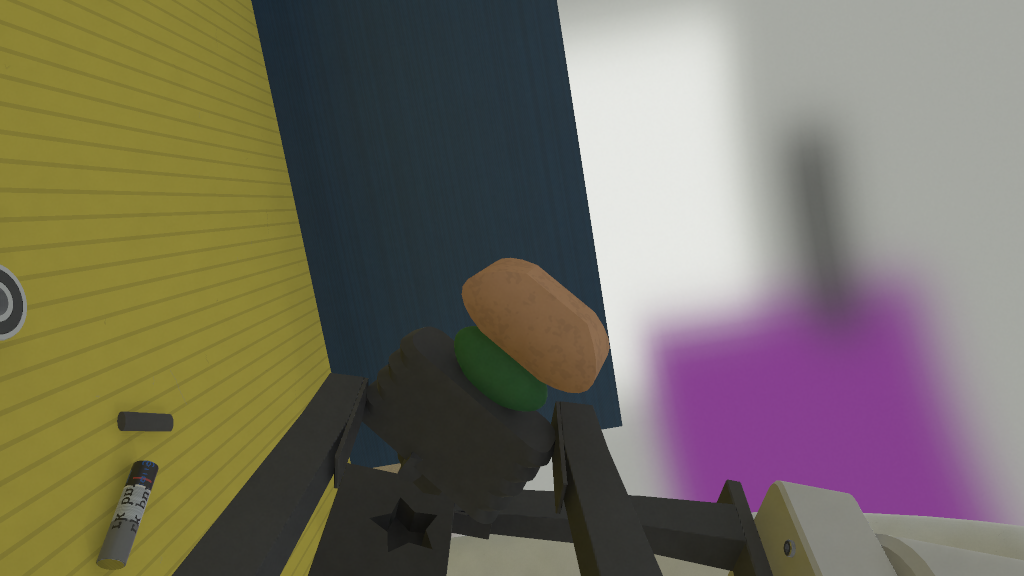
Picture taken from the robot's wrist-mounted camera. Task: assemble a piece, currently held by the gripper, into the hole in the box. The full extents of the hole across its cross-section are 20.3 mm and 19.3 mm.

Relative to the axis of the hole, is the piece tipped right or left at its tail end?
Right

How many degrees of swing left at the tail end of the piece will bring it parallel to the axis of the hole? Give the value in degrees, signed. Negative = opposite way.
19

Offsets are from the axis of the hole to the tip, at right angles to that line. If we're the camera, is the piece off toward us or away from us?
toward us

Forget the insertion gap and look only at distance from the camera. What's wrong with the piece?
Too close to the camera.

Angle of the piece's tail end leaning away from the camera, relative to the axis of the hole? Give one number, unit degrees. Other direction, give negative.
0

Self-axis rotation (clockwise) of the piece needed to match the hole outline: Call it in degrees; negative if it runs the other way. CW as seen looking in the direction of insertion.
-21
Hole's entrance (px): [405, 525]
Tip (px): [414, 473]
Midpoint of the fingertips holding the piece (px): [461, 403]
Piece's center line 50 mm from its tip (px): [520, 344]
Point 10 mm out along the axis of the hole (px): [412, 500]
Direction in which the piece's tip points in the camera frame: [-0.56, 0.73, 0.39]

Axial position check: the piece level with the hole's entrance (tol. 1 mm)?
No
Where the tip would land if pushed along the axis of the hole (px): [399, 528]
